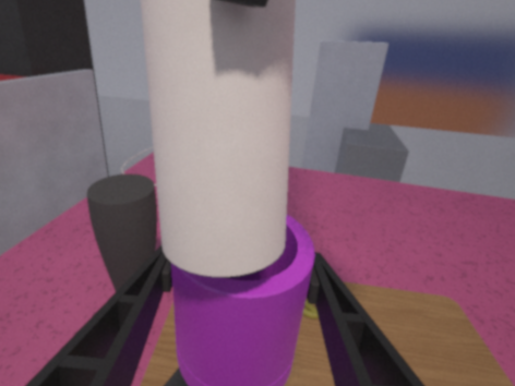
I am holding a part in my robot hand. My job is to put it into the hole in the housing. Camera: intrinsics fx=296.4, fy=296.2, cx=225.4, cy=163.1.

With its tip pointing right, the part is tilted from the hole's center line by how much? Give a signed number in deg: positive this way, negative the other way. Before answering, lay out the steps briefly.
Tip at [223, 241]
30 mm back along its center line: [220, 106]
If it were straight, that would be at [228, 110]
The difference has a component of 9.4 px left
At about 5.27 px/mm, that's 9.4 / 5.27 = 1.8 mm
Its back end leans asin(1.8 / 30) = 3° that way, so its tip points right
Answer: 3
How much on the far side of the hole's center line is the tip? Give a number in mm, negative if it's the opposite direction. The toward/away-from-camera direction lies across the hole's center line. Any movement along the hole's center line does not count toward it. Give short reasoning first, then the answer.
Tip at [223, 241], hole at [242, 238]
Gap along the axis ≈ 5.4 mm
Pushed straight in, it lands at [223, 259]
Its miss has a component of 22.9 px to the near side
Scale that way ≈ 2.77 px/mm
Offset = 22.9 / 2.77 = 8.3 mm
Answer: -8.3
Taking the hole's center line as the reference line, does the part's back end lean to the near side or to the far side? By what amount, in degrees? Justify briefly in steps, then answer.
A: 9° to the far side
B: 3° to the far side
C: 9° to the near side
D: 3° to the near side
If it were straight, the part would be seen about 50° from end-on
It's seen about 59° from end-on
Its back end leans 59 - 50 = 9° to the far side, so its tip points to the near side
Answer: A
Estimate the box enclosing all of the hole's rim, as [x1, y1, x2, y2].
[186, 207, 297, 280]
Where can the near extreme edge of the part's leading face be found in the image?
[219, 276]
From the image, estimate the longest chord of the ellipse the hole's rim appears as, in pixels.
111 px
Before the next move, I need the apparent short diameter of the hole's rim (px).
73 px
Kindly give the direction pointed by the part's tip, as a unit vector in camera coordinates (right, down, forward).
[0.02, 0.96, 0.28]
